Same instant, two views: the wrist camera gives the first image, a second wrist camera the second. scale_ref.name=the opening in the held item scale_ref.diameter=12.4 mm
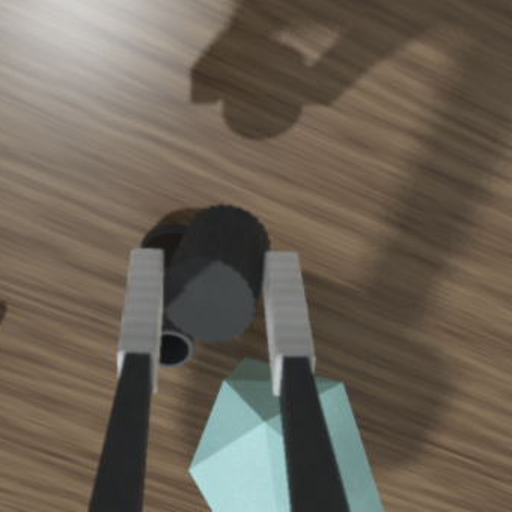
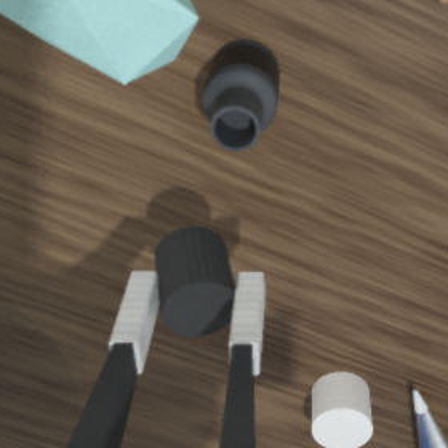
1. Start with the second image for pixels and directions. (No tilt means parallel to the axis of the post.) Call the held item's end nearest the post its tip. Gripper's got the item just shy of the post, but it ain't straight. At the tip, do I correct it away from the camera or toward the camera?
Away
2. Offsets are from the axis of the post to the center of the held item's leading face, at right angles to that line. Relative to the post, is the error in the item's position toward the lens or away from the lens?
Away from the lens
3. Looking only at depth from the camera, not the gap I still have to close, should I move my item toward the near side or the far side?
Toward the near side.
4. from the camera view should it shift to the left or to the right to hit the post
to the right
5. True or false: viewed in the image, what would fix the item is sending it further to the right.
True
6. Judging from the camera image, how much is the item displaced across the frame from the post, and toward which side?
5 mm toward the left
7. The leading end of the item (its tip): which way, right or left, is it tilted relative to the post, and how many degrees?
Left, 14.4°
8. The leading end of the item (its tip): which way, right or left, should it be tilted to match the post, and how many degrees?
Right, 14.4°
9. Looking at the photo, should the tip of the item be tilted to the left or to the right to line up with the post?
To the right.
